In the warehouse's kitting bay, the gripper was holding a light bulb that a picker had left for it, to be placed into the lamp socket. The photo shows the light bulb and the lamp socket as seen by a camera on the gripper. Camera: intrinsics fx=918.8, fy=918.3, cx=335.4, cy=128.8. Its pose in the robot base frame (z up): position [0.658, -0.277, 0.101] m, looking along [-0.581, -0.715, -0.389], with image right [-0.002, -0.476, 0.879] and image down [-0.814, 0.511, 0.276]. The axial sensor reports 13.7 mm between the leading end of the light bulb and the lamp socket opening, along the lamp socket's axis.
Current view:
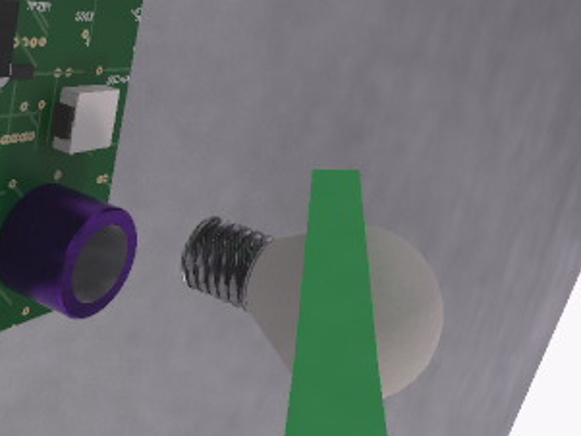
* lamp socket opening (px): [100, 264]
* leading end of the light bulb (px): [201, 250]
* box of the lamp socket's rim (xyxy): [72, 225, 127, 302]
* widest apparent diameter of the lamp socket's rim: 84 px
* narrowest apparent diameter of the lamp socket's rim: 45 px
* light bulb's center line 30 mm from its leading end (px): [375, 319]
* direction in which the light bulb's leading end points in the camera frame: [-0.88, -0.28, 0.39]
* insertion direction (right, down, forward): [-0.88, -0.28, 0.39]
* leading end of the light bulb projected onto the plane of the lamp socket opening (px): [131, 222]
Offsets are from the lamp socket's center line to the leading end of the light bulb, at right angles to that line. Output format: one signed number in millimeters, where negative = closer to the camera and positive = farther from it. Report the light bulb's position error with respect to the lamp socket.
3
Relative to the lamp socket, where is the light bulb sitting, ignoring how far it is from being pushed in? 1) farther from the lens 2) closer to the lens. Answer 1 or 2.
1
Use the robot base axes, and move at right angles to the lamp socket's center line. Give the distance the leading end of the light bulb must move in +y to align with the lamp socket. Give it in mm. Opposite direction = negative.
8
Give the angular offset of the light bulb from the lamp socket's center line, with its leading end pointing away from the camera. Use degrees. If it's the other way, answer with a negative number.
0
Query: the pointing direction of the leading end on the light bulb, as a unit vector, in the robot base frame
[0.00, 0.00, -1.00]
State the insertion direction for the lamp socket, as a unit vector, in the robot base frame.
[0.00, 0.00, -1.00]
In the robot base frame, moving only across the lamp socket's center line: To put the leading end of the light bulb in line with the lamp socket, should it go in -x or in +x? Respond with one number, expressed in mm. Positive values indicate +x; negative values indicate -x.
-2
